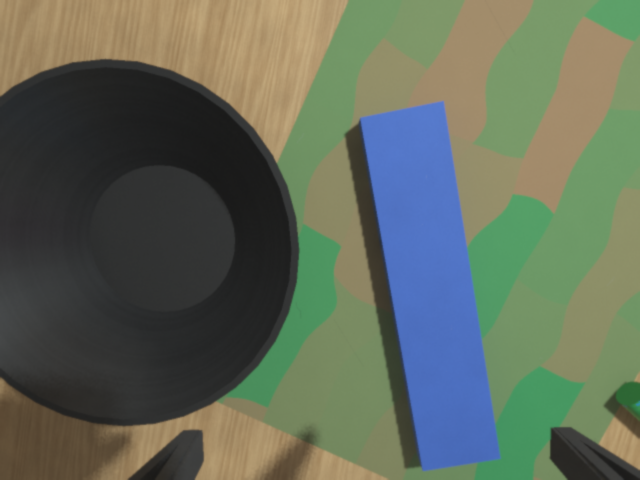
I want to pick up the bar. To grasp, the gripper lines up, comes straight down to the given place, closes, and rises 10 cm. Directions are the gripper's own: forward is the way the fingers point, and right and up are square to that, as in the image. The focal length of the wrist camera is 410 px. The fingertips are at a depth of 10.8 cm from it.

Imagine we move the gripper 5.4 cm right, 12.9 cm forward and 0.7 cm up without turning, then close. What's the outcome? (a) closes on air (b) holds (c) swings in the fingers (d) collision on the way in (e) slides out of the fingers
b

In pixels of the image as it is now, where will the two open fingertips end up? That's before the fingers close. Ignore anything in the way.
(364, 300) and (525, 297)

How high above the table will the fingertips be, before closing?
0.3 cm

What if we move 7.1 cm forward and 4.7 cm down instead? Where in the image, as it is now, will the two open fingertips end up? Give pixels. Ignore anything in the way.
(257, 450) and (461, 448)

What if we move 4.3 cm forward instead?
(239, 376) and (487, 373)
